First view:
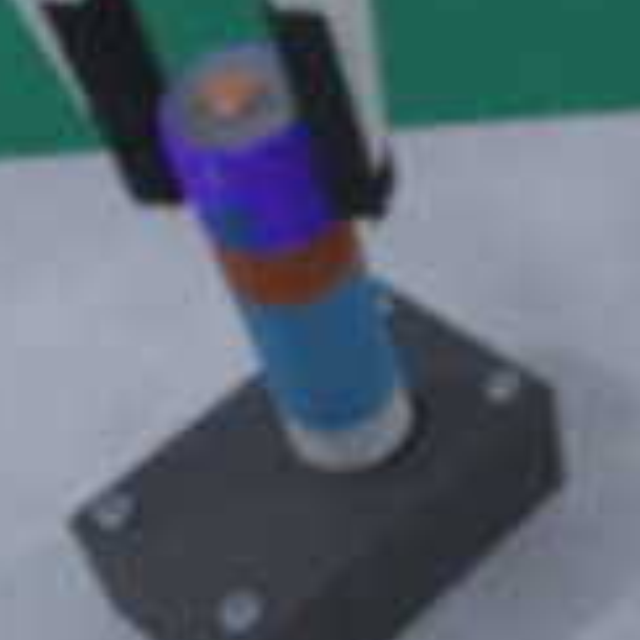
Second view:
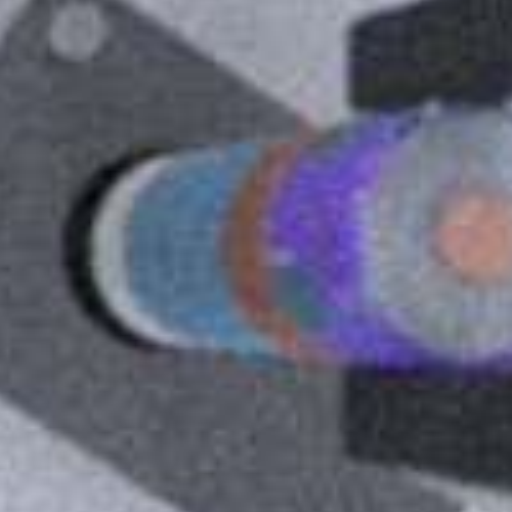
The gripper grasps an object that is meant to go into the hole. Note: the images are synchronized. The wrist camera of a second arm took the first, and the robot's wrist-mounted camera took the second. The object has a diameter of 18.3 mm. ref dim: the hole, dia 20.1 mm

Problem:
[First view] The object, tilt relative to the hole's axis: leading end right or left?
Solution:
Right

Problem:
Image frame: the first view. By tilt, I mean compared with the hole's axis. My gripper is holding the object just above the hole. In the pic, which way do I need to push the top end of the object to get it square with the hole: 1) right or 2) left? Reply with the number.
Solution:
1

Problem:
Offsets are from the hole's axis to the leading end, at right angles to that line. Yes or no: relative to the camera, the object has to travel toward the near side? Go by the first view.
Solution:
No

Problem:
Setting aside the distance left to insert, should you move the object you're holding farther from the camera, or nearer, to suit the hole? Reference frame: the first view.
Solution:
Farther

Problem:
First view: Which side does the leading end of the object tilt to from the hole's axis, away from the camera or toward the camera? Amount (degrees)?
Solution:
Away, 6°

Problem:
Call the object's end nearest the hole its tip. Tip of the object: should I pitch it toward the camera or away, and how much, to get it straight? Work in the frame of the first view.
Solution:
Toward, 6°
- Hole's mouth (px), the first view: (357, 422)
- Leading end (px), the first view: (351, 421)
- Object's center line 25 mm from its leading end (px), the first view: (313, 316)
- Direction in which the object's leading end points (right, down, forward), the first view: [0.10, 0.52, 0.85]
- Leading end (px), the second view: (182, 250)
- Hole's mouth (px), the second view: (160, 249)
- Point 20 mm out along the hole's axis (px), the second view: (201, 245)
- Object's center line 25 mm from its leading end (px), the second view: (270, 245)
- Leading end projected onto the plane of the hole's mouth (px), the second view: (178, 250)
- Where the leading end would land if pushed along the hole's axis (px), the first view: (354, 431)
